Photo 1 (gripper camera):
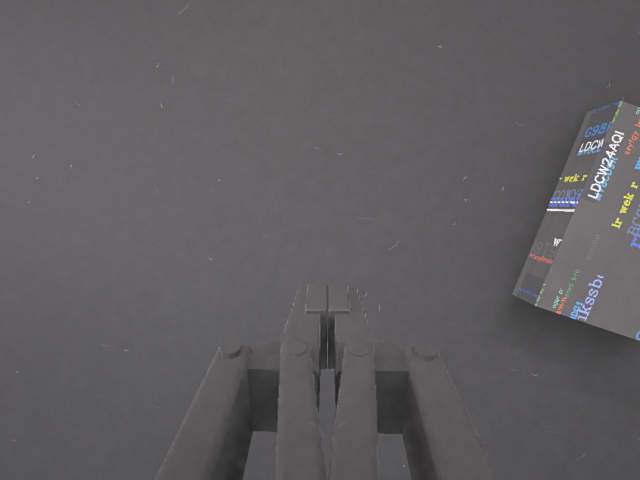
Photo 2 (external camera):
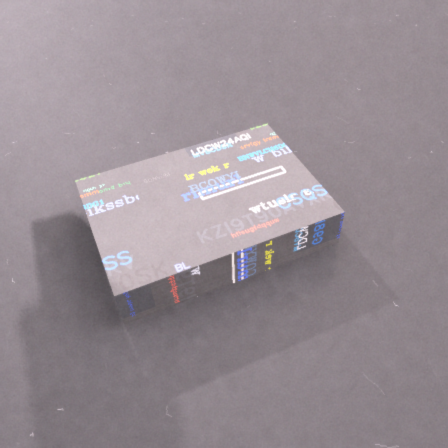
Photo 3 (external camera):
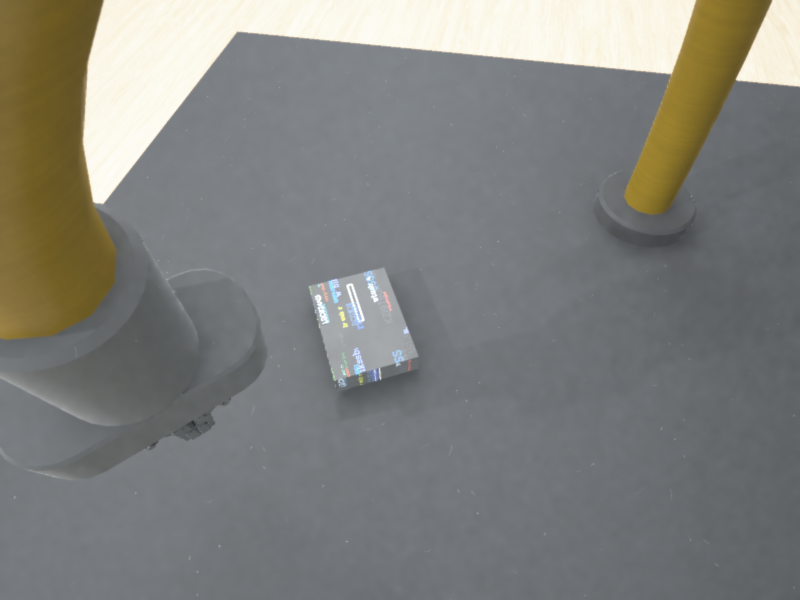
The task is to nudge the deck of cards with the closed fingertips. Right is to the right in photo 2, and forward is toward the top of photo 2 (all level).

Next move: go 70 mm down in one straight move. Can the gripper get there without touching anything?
No
